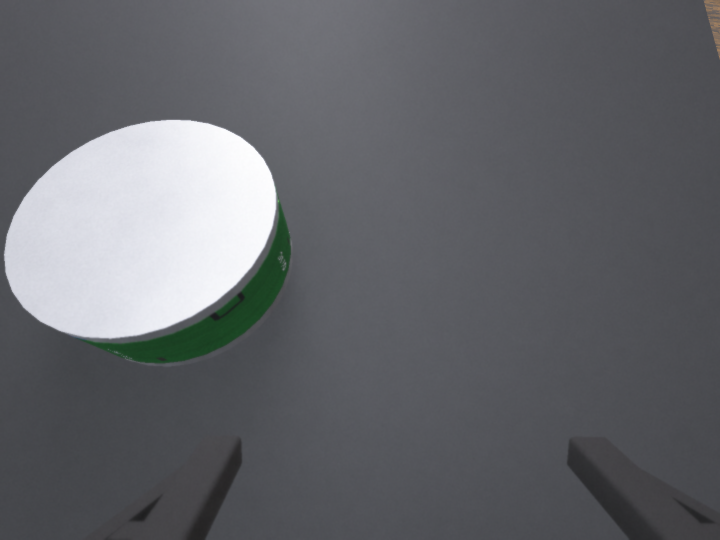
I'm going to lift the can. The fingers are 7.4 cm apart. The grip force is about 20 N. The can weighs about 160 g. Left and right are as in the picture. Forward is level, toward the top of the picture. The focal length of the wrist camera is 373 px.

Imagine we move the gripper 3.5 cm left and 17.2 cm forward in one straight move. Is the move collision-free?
Yes.

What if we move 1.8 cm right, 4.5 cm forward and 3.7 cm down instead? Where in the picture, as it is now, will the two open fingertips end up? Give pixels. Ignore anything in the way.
(335, 316) and (535, 316)
